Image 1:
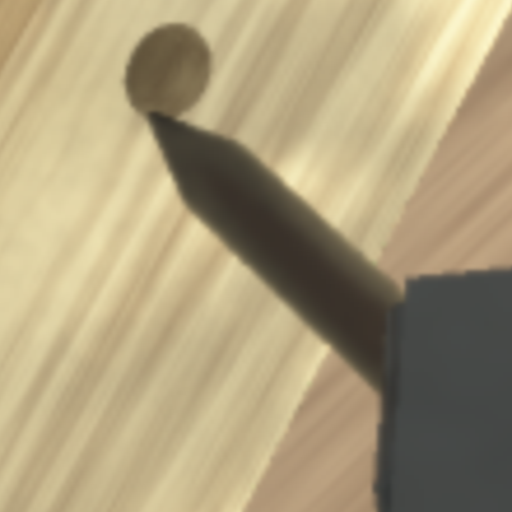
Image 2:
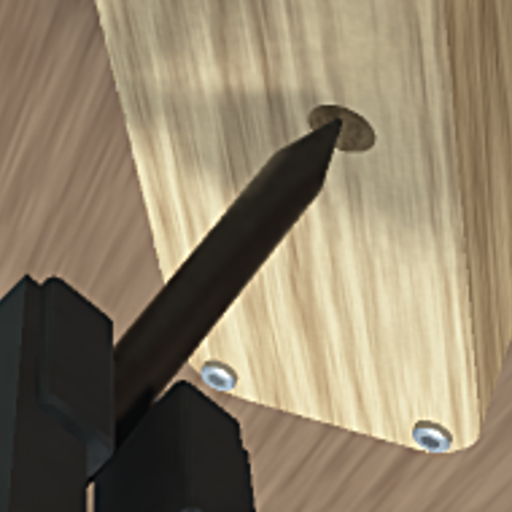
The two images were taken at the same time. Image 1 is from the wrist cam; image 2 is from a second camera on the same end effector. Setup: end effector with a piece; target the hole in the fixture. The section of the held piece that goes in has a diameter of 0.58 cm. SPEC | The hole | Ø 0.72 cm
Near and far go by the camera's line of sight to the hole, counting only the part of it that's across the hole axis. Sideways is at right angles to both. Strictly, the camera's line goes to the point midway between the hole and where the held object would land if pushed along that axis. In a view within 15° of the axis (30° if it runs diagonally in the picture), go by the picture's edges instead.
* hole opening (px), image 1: x=168, y=71
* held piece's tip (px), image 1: x=151, y=116
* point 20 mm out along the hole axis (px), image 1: x=321, y=154
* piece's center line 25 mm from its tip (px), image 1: x=350, y=303
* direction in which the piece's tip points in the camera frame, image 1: [-0.60, -0.36, 0.72]
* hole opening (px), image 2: x=341, y=128
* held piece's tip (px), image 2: x=339, y=121
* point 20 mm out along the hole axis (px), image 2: x=273, y=286
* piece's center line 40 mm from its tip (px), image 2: x=119, y=391
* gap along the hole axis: 0.16 cm
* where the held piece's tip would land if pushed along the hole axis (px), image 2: x=344, y=109
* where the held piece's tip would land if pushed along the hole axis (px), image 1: x=139, y=109
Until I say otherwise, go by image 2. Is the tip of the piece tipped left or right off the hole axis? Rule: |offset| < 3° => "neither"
right
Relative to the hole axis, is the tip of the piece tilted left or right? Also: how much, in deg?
right, 11.4°
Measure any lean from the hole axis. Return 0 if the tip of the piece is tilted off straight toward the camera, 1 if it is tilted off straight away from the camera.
1
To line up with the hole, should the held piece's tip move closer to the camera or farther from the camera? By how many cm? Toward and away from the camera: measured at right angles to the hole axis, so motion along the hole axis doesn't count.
farther, 0.33 cm
